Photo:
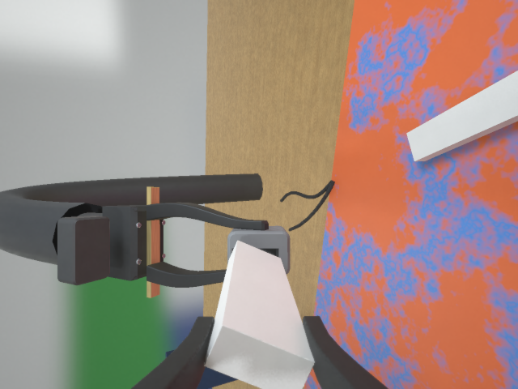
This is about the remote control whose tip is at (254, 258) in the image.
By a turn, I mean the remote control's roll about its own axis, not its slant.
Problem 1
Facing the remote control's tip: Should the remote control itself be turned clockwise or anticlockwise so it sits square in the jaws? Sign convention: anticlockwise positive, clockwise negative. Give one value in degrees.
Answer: -24
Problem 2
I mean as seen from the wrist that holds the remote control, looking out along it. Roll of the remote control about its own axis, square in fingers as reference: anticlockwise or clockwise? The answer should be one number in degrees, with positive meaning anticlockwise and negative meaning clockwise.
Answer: -24
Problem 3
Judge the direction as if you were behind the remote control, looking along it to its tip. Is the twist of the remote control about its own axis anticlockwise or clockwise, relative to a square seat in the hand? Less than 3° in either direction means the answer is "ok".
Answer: Clockwise
